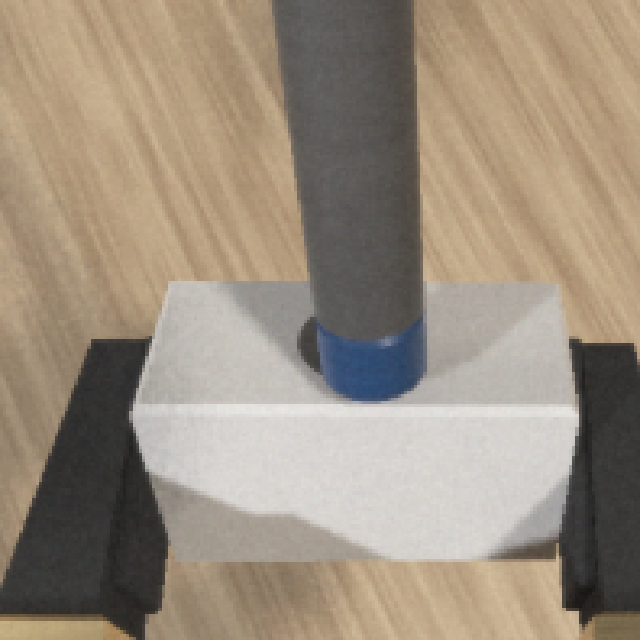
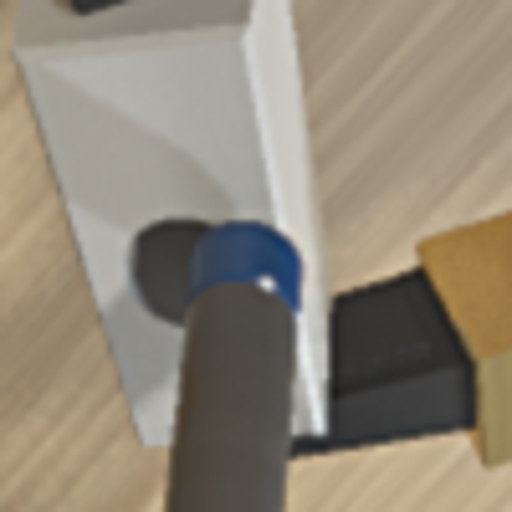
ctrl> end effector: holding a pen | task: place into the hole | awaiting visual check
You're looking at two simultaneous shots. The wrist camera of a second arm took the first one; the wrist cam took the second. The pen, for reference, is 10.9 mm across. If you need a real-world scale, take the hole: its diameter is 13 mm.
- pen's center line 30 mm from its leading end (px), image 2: (225, 498)
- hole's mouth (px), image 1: (356, 339)
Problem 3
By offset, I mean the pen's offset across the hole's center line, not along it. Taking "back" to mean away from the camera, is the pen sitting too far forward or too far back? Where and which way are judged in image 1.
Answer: too far forward
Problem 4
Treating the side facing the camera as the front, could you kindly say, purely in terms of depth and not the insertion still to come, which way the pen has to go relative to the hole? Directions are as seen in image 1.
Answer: Toward the back
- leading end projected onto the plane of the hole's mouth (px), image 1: (375, 383)
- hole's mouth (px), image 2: (187, 274)
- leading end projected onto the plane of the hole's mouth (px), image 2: (250, 247)
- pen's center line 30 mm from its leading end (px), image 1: (352, 109)
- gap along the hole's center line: 1.7 mm
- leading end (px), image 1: (375, 372)
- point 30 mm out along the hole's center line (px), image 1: (340, 91)
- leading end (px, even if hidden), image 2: (249, 259)
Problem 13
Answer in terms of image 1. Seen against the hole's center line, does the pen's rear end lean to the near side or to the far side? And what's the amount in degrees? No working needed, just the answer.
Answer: far side, 2°
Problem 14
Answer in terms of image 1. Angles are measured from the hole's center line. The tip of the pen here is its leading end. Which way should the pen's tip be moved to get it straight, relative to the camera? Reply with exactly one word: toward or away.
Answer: away
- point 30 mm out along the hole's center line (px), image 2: (165, 500)
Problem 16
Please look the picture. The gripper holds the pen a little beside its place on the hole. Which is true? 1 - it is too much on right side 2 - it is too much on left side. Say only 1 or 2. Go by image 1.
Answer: 1
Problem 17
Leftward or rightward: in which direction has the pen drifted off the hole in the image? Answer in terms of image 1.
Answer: Rightward
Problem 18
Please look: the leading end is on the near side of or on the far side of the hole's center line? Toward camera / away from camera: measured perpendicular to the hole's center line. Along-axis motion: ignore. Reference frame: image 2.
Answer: near side
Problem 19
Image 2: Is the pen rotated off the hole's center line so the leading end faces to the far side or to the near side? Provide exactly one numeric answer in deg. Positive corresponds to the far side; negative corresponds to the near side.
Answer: -2
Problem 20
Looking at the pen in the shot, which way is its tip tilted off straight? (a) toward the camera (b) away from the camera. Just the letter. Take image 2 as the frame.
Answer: a
